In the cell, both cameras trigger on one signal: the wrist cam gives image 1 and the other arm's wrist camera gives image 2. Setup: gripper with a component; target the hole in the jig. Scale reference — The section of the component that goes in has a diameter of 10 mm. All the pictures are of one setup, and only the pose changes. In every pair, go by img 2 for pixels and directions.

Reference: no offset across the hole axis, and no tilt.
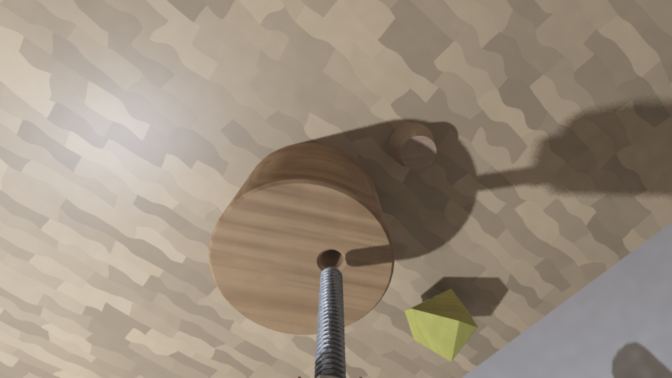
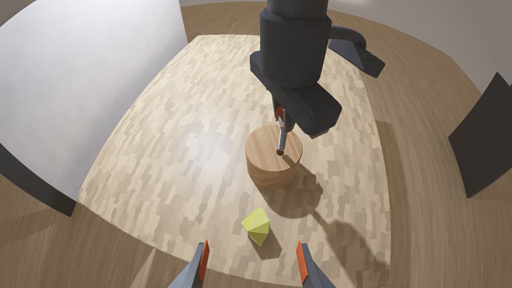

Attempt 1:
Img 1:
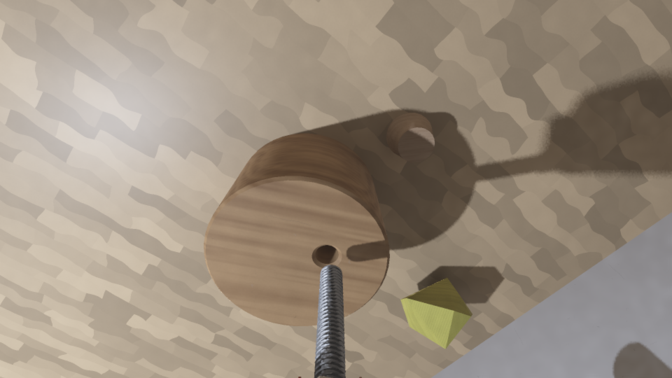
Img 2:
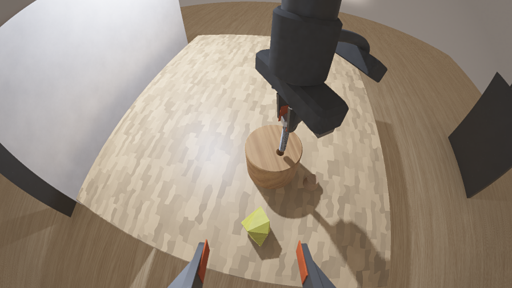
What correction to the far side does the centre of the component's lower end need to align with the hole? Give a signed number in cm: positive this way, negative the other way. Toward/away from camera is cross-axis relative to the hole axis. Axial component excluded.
0.2
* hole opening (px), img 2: [280, 152]
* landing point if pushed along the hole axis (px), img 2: [281, 153]

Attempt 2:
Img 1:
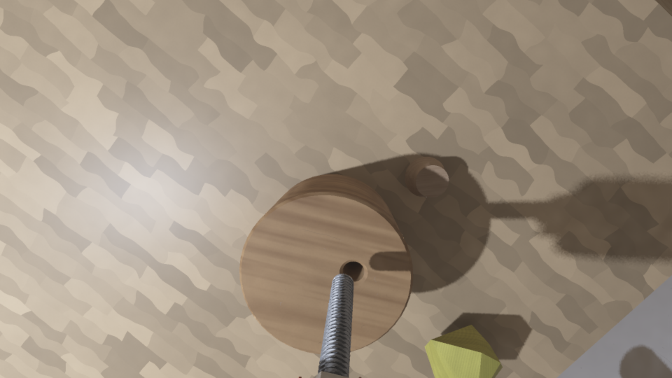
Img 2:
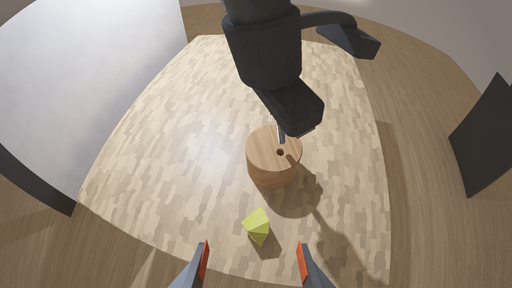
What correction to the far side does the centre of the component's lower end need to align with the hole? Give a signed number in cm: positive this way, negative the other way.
-0.6
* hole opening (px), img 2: [280, 152]
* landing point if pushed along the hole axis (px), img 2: [280, 148]

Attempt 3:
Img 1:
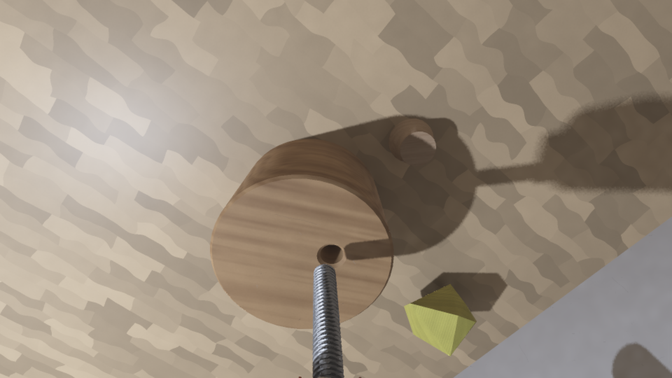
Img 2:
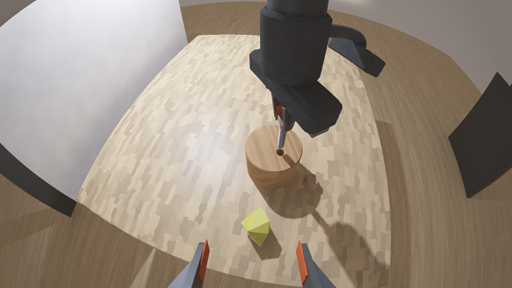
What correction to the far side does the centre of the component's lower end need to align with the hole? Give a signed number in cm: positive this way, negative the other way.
-0.3
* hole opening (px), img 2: [280, 152]
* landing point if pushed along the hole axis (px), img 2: [279, 150]
